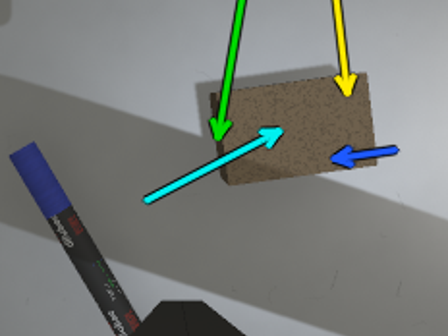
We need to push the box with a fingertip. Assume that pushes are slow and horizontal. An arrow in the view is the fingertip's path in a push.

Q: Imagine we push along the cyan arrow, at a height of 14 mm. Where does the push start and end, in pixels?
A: From [146, 200] to [278, 131]

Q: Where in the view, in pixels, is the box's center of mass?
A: [289, 127]

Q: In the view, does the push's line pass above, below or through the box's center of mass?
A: Through it

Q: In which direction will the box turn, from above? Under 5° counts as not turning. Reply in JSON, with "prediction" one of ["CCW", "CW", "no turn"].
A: {"prediction": "no turn"}
